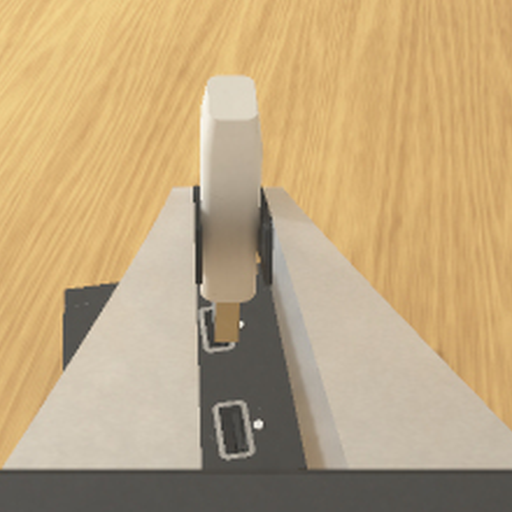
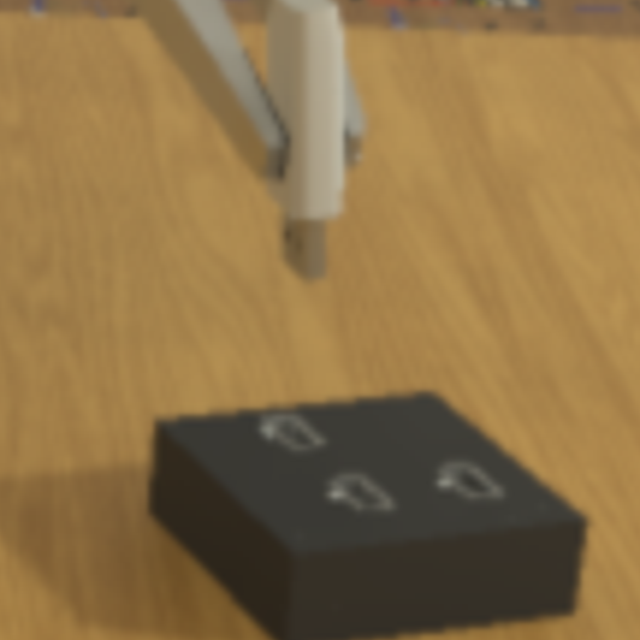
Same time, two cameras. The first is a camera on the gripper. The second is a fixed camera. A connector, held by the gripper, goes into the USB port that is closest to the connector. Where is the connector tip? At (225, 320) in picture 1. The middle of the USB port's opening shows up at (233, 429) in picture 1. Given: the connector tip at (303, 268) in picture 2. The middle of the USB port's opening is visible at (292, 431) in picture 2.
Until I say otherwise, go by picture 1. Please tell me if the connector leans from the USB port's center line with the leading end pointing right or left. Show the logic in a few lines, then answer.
Leading end at (225, 320)
30 mm back along its center line: (229, 191)
If it were straight, that would be at (212, 192)
The difference has a component of 16.9 px right
At about 5.85 px/mm, that's 16.9 / 5.85 = 2.9 mm
Its tail end leans asin(2.9 / 30) = 6° that way, so its leading end points left
So: left
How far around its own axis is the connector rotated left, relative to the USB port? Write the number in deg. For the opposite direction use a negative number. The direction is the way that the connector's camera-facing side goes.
5
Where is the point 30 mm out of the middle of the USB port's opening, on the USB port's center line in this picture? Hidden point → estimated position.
(222, 322)
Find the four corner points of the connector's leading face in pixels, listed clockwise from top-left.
(212, 298), (236, 298), (238, 343), (214, 343)
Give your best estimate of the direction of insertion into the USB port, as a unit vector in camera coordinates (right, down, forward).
[0.10, 0.83, 0.55]
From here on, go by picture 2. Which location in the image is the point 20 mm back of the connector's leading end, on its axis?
(304, 160)
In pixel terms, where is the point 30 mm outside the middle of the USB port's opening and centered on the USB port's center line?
(307, 274)
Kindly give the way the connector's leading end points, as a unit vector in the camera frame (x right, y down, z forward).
[0.02, 0.80, 0.59]
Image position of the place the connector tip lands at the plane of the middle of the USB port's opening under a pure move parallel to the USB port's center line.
(288, 430)
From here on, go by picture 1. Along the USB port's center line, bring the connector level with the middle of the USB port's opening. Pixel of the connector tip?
(236, 430)
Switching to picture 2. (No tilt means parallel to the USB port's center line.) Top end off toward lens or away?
toward
